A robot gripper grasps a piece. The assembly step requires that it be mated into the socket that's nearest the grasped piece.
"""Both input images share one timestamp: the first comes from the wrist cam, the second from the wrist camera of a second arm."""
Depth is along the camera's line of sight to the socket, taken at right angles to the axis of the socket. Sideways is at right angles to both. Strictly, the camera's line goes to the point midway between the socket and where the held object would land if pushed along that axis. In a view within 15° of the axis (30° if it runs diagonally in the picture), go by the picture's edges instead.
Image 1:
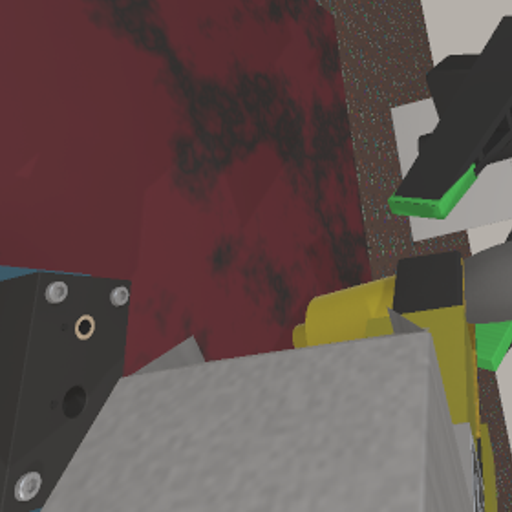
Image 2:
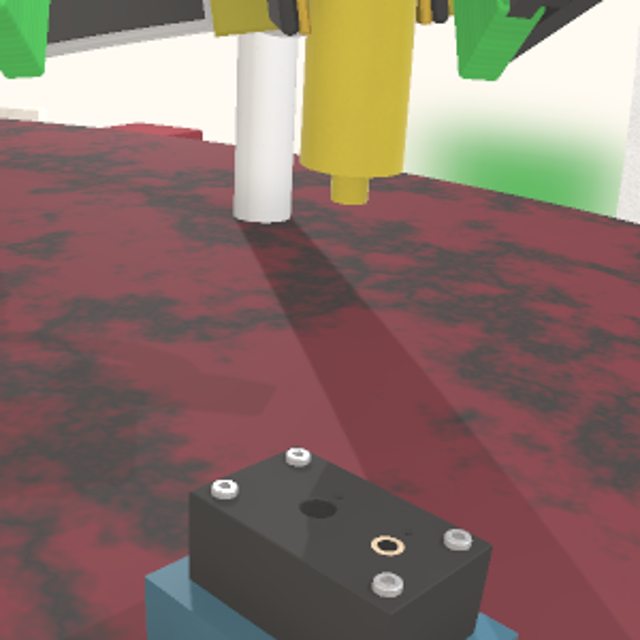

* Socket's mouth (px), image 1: [75, 401]
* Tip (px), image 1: [298, 338]
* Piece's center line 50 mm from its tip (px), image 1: [472, 290]
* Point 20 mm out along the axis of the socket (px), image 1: [139, 387]
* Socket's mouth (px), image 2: [318, 507]
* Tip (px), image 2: [348, 200]
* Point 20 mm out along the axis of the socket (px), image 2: [324, 423]
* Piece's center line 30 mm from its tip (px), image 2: [360, 34]
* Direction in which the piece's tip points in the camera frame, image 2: [-0.02, 0.85, 0.52]
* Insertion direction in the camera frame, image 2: [-0.02, 0.88, 0.47]
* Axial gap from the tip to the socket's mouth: 67 mm
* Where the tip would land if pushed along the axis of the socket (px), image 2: [324, 517]
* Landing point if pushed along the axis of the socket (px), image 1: [83, 386]
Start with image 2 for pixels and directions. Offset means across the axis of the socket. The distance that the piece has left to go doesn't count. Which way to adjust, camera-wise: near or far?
Far.
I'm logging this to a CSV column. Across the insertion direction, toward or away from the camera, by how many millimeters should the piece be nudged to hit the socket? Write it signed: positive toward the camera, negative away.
-4
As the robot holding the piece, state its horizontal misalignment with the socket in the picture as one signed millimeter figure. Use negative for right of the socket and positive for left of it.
-2 mm
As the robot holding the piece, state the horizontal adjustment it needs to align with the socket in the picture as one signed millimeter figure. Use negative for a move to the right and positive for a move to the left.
+2 mm
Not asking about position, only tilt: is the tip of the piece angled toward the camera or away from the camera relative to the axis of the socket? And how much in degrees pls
Away, 4°
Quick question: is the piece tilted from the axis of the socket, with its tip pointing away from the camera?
Yes
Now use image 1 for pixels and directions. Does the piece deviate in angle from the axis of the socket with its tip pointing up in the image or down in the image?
Down
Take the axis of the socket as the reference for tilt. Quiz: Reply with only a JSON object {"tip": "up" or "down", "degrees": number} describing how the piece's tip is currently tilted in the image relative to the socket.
{"tip": "down", "degrees": 3}
